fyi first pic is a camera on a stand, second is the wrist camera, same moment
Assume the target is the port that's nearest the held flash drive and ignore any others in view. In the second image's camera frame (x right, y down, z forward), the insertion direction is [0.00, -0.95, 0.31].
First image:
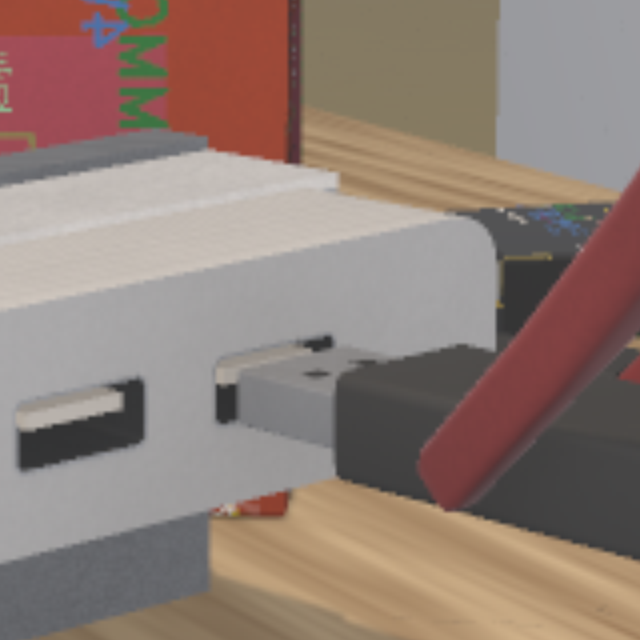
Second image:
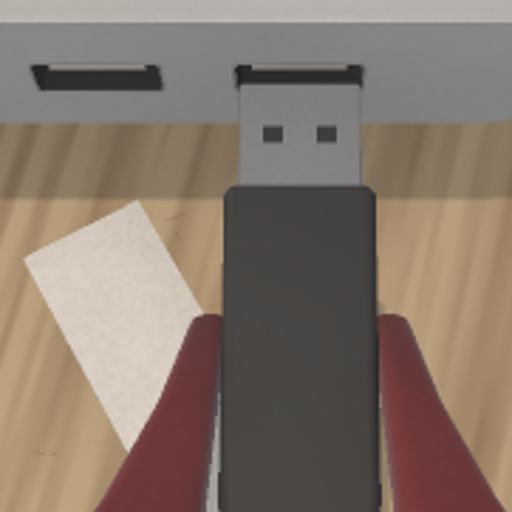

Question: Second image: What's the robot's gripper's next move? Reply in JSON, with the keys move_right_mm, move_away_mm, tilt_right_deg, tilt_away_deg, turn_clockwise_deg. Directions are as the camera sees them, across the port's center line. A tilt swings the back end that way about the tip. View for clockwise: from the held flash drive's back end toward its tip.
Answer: {"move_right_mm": -0.1, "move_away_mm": -0.1, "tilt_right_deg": 0, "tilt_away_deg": 0, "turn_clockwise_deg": 0}
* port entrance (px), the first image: (275, 379)
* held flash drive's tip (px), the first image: (291, 384)
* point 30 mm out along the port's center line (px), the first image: (554, 448)
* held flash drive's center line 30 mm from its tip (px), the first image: (572, 453)
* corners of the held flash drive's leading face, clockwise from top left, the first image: (235, 369), (345, 344), (345, 398), (235, 424)
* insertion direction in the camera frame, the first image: [-0.60, -0.24, 0.77]
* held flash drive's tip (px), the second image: (300, 93)
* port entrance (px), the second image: (299, 78)
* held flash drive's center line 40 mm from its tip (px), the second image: (299, 482)
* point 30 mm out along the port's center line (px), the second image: (299, 360)
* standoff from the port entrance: 1.8 mm
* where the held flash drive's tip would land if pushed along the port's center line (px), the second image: (300, 78)
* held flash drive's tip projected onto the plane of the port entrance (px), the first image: (276, 380)
